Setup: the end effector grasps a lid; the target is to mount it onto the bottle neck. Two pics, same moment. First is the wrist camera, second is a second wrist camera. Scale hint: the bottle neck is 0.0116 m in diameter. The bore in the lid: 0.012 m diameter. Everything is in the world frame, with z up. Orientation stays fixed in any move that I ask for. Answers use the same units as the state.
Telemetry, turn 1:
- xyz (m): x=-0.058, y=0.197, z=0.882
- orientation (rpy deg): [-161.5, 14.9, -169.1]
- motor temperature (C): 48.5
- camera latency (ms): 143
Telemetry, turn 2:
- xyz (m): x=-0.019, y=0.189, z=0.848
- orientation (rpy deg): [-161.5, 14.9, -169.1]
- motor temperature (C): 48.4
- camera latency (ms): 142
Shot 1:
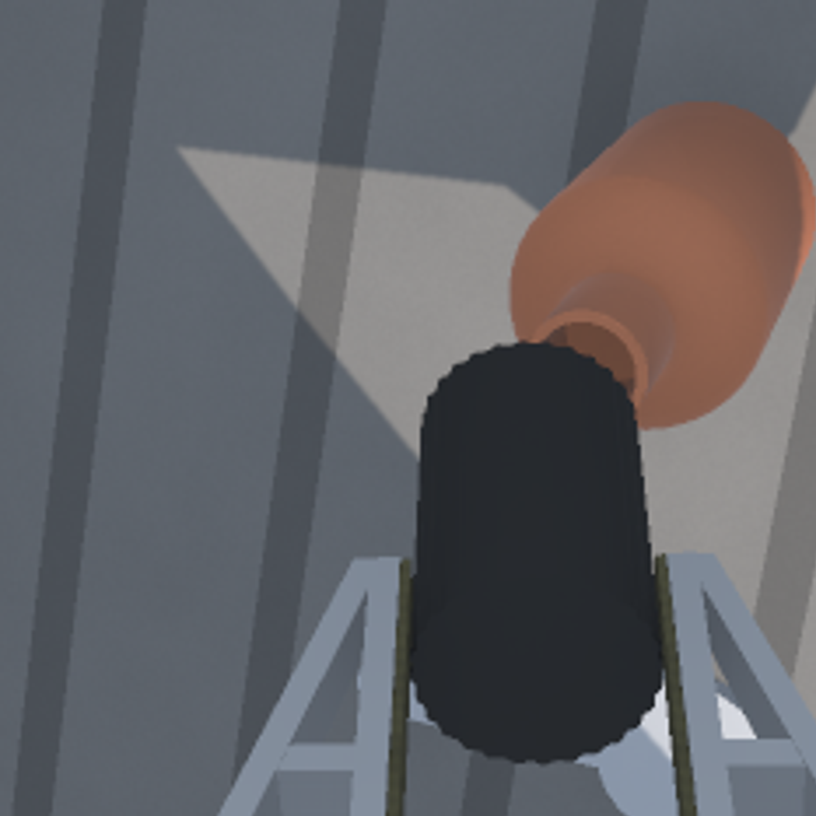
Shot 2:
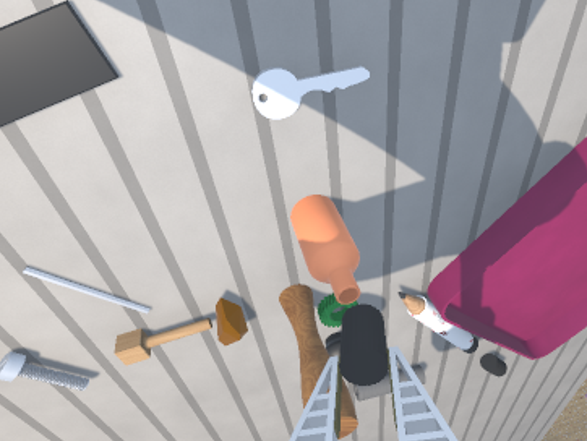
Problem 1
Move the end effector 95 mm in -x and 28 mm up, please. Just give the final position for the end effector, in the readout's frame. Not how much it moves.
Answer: x=-0.114, y=0.189, z=0.876

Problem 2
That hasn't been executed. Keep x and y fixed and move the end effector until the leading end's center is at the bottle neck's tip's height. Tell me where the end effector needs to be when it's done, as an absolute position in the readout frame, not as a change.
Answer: x=-0.019, y=0.189, z=0.832

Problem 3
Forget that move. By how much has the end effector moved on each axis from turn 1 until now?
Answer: x=0.039, y=-0.008, z=-0.034
